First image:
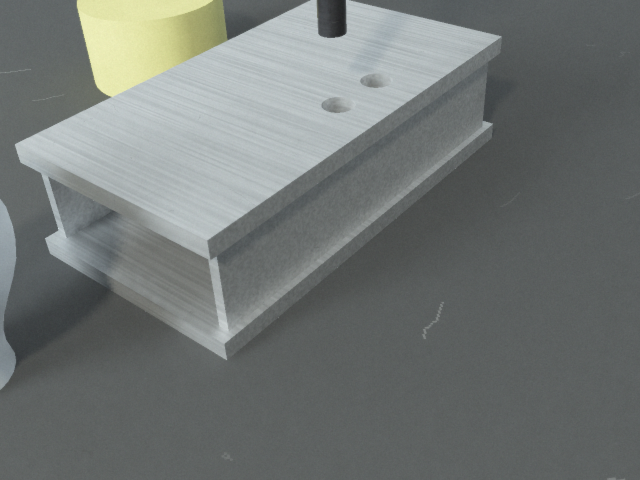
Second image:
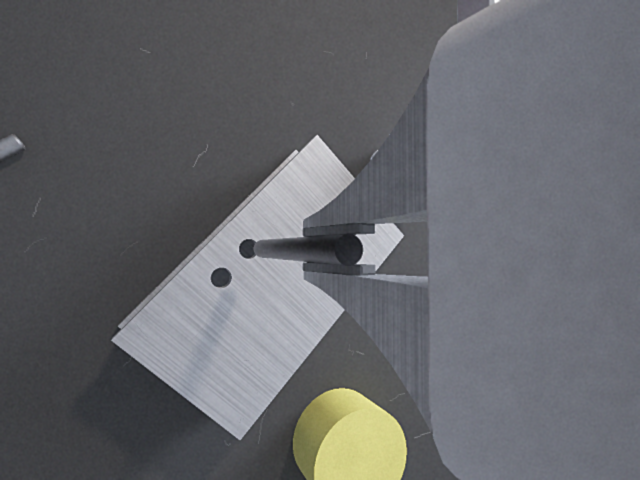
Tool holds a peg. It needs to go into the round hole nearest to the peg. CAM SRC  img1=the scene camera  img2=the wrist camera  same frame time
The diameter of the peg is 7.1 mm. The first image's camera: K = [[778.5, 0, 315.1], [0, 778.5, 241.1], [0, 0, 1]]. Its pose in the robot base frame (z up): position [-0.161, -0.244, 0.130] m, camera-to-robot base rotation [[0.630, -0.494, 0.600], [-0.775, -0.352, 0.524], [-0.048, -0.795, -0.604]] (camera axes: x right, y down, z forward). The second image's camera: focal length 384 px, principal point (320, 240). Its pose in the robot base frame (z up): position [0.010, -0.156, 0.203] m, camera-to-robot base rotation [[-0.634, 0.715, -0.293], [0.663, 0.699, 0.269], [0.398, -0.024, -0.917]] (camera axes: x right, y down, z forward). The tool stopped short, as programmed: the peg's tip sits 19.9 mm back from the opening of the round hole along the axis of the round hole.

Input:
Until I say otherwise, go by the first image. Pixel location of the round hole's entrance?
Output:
(338, 104)

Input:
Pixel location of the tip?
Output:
(332, 32)

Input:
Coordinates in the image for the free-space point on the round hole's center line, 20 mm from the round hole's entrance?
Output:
(335, 31)

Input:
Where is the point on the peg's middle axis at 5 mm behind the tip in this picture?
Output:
(331, 12)

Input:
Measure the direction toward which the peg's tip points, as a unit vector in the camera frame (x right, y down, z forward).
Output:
[0.05, 0.80, 0.60]

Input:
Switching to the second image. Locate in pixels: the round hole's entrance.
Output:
(248, 248)

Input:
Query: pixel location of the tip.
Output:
(262, 248)

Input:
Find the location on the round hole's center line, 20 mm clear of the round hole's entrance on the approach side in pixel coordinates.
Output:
(260, 248)

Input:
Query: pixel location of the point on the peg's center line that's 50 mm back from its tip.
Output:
(309, 249)

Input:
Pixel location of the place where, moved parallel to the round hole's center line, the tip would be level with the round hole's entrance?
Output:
(250, 248)

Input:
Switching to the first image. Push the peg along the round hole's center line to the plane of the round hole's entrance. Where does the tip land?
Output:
(335, 105)

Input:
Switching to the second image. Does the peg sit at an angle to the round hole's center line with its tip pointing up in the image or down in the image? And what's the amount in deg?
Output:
0°

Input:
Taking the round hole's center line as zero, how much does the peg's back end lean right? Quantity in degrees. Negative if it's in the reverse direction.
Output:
0

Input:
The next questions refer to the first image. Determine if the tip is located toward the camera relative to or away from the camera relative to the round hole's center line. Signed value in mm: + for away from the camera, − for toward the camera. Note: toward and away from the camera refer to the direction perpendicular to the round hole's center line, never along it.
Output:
-0.1
